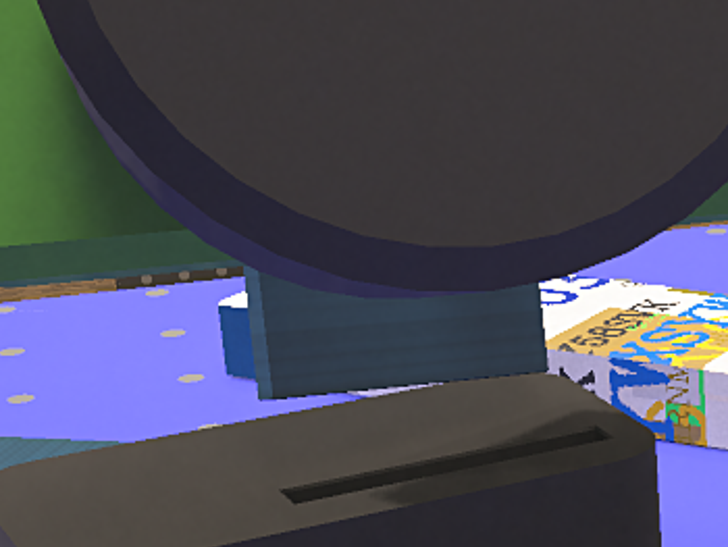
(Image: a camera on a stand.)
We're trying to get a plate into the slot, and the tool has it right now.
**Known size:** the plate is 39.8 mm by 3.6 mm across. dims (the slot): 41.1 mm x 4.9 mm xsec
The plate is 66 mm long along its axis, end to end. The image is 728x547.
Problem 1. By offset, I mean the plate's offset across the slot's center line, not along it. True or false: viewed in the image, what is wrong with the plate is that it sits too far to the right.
False
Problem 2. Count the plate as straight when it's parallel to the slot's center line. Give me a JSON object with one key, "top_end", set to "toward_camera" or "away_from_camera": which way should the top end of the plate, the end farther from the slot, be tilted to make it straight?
{"top_end": "toward_camera"}
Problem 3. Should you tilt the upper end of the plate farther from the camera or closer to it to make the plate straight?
closer
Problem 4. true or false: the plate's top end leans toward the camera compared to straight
false
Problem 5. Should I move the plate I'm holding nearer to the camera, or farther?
I should move it nearer.
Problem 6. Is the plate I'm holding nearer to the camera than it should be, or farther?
It's farther than it should be.
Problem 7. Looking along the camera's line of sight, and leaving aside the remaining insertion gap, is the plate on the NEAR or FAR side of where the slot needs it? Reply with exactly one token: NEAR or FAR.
FAR
